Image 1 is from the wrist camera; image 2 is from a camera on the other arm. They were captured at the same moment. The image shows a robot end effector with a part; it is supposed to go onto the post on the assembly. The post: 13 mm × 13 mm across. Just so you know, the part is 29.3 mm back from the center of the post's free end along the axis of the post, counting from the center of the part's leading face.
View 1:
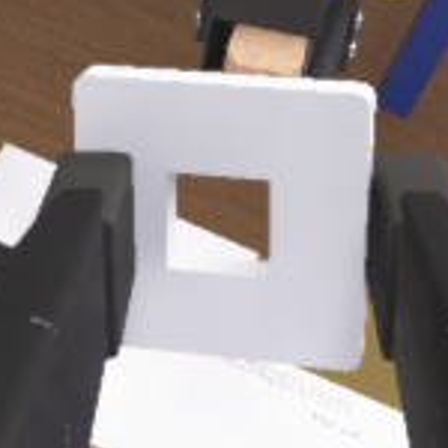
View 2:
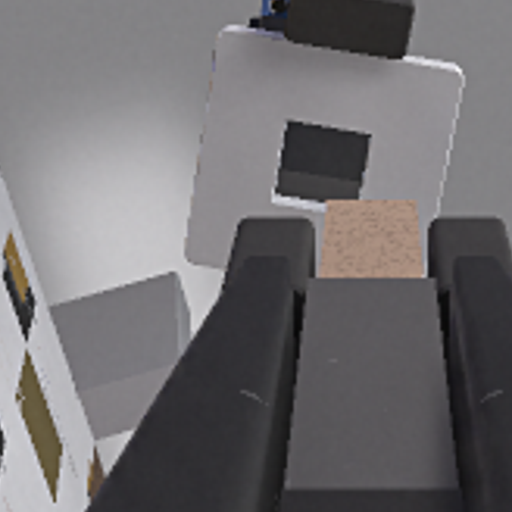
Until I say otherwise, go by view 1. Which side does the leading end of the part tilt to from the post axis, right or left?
Right

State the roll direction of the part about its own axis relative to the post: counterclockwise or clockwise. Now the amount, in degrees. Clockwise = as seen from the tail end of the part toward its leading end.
Counterclockwise, 10°

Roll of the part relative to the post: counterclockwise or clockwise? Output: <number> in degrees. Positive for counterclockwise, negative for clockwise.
10

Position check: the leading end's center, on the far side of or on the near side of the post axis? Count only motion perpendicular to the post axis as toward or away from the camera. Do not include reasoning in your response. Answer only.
Far side

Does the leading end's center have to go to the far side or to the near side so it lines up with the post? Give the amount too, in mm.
Near side, 8.5 mm
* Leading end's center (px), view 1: (226, 211)
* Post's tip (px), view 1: (257, 94)
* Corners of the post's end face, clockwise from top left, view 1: (236, 64), (288, 75), (278, 124), (226, 113)
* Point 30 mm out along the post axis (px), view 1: (238, 160)
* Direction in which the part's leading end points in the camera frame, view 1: [0.18, -0.26, 0.95]
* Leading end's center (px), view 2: (321, 168)
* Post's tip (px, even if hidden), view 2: (371, 236)
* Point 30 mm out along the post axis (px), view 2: (371, 165)
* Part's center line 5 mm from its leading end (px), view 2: (322, 161)
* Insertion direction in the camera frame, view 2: [0.00, 0.31, -0.95]
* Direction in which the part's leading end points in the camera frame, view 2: [-0.01, 0.22, -0.98]
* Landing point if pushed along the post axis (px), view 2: (313, 238)
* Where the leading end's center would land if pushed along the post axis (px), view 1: (246, 140)
